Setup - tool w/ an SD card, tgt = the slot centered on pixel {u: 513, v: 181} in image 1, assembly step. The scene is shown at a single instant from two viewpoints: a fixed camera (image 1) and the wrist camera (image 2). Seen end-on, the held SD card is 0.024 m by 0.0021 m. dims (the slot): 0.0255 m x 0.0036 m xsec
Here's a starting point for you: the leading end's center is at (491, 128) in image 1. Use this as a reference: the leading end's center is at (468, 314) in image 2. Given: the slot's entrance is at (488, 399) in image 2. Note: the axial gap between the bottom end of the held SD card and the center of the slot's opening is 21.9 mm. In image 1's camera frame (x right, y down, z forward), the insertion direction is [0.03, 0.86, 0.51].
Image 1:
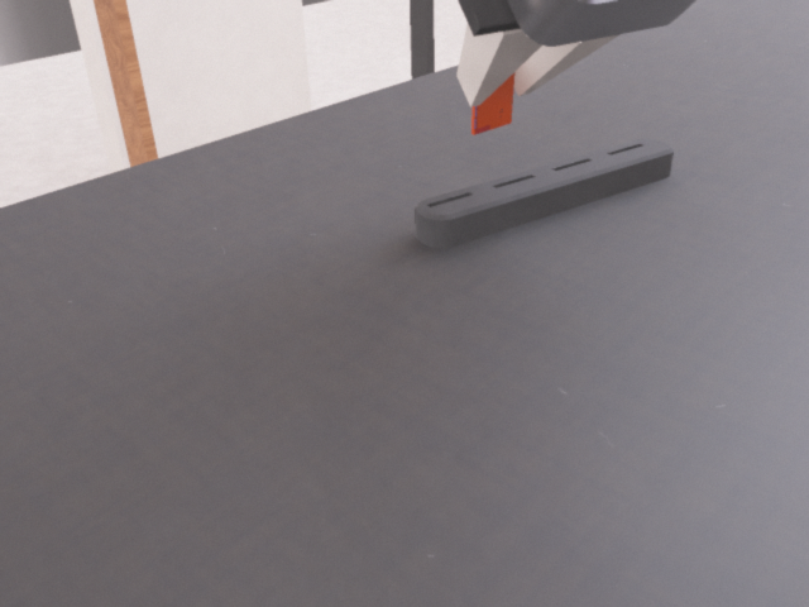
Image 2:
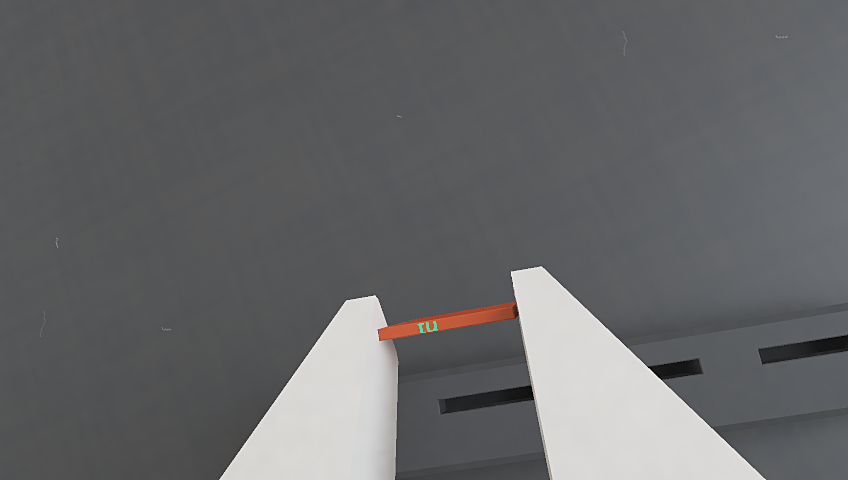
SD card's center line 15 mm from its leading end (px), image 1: (493, 100)
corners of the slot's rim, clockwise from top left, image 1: (491, 185), (531, 174), (535, 176), (496, 187)
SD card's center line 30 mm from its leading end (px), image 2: (446, 323)
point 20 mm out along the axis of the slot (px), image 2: (483, 405)
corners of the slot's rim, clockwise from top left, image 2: (438, 400), (537, 384), (540, 398), (440, 414)
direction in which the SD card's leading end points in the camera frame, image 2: [0.21, 0.07, 0.98]
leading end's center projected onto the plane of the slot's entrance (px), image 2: (476, 321)
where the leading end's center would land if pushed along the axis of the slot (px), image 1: (490, 169)
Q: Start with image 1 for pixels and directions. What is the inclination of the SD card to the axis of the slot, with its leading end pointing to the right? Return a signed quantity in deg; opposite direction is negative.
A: -1.3
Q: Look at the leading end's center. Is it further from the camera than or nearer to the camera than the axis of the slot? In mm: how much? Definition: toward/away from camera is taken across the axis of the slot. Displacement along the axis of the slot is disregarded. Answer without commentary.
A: further, 15.6 mm
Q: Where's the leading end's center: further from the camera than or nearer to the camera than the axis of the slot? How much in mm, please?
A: further, 15.6 mm
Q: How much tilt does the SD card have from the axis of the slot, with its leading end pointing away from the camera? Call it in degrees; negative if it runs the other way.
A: +7.8
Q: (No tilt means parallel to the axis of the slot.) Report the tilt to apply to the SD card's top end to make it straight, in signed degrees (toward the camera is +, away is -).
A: -7.8°
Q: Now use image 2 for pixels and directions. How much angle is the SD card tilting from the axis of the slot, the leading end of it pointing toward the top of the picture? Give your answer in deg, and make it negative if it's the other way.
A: +7.4
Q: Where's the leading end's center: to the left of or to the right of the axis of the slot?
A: left
